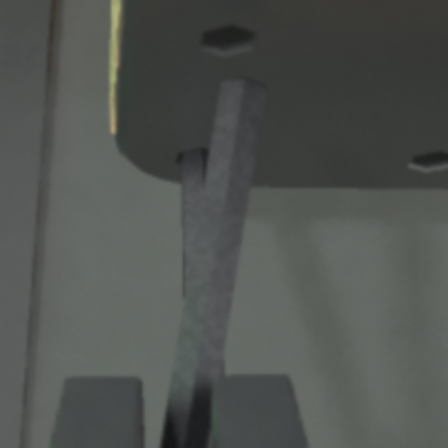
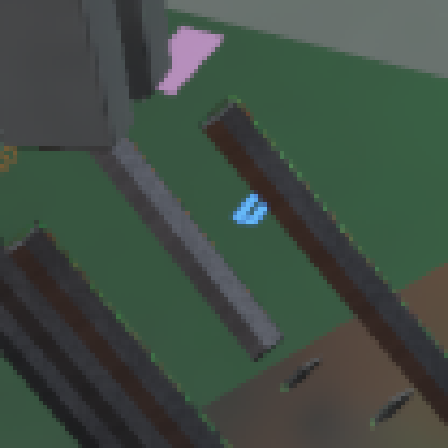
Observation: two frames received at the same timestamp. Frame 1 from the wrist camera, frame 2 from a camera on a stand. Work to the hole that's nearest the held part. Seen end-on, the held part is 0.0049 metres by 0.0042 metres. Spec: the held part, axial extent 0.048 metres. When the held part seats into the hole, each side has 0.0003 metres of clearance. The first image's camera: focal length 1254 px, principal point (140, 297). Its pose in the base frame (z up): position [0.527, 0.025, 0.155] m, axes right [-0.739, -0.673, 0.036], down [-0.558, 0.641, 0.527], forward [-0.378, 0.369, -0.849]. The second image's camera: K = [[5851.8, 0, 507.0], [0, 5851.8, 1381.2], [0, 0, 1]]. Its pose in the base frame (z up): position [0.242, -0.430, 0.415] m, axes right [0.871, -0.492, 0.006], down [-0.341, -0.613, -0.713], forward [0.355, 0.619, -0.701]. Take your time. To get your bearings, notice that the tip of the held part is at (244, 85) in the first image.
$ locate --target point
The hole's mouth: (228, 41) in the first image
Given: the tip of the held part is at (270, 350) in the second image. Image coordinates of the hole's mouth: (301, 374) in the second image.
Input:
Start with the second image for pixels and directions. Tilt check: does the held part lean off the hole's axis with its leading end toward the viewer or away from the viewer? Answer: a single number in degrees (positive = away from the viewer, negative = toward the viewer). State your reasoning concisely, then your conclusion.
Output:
If it were straight, the held part would be seen about 78° from end-on
It's seen about 89° from end-on
Its back end leans 89 - 78 = 11° away from the viewer, so its leading end points toward the viewer
Final answer: -11
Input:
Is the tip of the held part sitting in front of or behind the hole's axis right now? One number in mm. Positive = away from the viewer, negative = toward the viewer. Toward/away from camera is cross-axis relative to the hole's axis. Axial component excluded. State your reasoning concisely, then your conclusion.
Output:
The second image: leading end at (270, 350), hole at (301, 374)
The first image: leading end at (244, 85), hole at (228, 41)
Let g be the gap along the axis, d the offset away from the second image's camera, and s the offset to the right in the second image
s ≈ -1.0 mm
In the second image it looks 4.2 mm out along the axis: 0.98 g + 0.22 d = 4.2
In the first image it looks 1.4 mm across the axis (right is positive): -0.85 d - 0.52 s = 1.4
Solving: g = 4.5 mm, d = -1.0 mm
Final answer: -1.0
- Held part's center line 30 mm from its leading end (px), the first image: (191, 400)
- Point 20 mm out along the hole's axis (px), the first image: (233, 241)
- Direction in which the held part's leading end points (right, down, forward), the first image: [0.17, -0.97, 0.19]
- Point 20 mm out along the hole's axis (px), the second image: (185, 234)
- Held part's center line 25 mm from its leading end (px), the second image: (126, 167)
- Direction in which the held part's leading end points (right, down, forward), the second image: [0.62, 0.77, 0.18]
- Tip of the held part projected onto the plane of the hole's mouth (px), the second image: (296, 381)
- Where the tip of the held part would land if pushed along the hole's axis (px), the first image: (242, 42)
